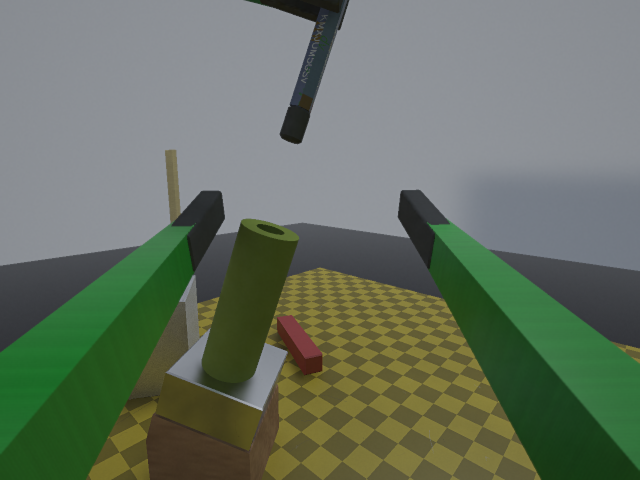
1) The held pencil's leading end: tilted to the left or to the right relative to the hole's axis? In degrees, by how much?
1° left

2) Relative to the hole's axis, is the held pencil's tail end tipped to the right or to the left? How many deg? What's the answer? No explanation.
1° right

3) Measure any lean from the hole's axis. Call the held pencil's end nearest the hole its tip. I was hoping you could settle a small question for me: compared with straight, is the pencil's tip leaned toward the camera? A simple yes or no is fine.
Yes

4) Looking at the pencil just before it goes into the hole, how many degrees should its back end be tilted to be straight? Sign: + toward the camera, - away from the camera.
+9°

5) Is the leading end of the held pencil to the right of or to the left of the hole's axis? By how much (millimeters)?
2.9 mm left

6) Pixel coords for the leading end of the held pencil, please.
[289, 140]

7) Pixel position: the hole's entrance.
[270, 229]

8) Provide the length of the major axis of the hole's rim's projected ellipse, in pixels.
29

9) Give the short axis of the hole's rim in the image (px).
7

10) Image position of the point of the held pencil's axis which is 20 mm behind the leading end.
[306, 90]

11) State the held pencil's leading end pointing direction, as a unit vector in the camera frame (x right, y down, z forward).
[-0.32, 0.95, 0.07]

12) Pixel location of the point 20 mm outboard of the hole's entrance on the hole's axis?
[284, 183]

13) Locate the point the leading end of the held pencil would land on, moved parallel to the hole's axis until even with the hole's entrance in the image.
[263, 227]
